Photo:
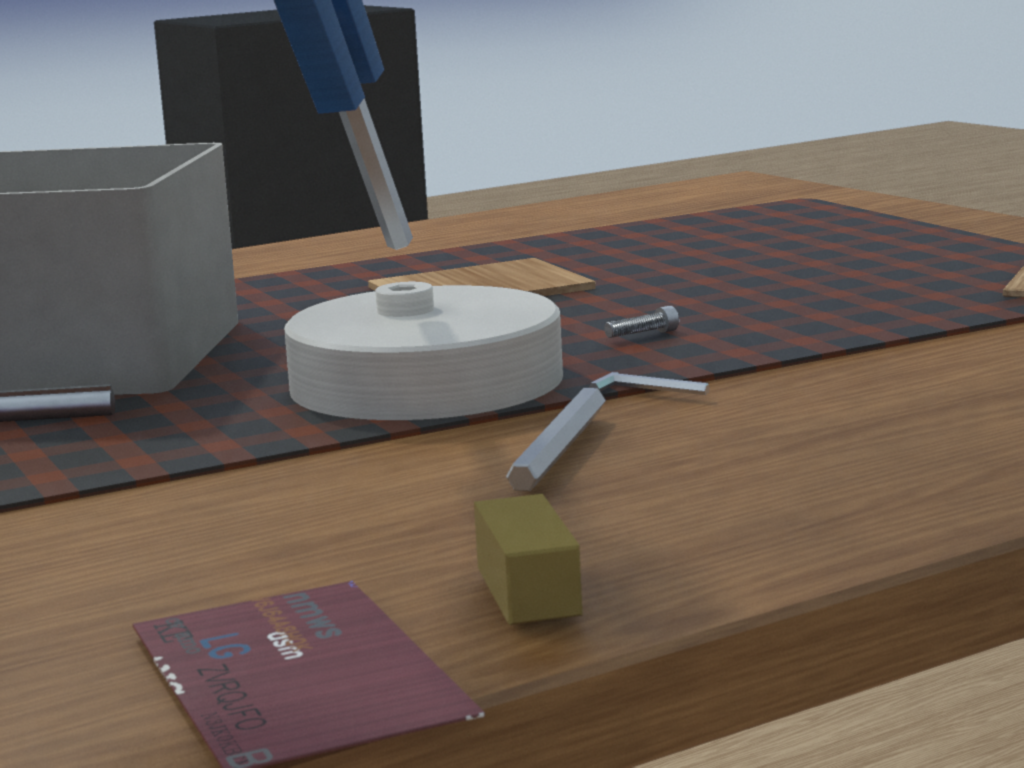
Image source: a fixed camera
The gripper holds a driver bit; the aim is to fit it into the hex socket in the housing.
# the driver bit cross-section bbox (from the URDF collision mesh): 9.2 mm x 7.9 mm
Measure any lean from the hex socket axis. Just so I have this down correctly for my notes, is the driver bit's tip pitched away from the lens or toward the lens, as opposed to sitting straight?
Away

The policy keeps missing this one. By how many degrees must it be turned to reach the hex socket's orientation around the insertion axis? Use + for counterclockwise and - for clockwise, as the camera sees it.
-17°

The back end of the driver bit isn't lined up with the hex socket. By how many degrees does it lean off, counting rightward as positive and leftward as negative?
-14°

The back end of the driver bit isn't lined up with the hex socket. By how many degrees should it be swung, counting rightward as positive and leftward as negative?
+14°
